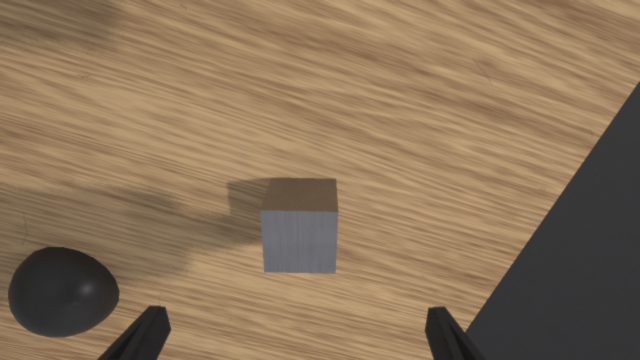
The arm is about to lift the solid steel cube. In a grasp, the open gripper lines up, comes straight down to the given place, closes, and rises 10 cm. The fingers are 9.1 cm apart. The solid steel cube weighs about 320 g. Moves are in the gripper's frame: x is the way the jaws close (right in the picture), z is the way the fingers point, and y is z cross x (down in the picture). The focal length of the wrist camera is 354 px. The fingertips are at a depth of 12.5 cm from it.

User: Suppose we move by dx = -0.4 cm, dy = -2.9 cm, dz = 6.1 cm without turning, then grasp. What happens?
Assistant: The fingers miss it, and close on air.

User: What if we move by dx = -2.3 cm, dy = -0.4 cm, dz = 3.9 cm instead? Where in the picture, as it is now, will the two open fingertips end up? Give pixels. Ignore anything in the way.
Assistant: (150, 243) and (352, 244)

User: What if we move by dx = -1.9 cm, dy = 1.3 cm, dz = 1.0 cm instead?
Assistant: (138, 321) and (367, 322)

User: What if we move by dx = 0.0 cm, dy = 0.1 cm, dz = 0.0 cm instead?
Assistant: (169, 320) and (425, 321)

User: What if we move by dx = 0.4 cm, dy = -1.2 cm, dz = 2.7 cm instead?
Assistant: (199, 244) and (422, 245)

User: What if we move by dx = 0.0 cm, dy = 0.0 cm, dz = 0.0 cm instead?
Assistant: (169, 317) and (426, 318)

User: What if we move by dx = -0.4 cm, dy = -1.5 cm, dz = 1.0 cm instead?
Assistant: (159, 266) and (411, 267)
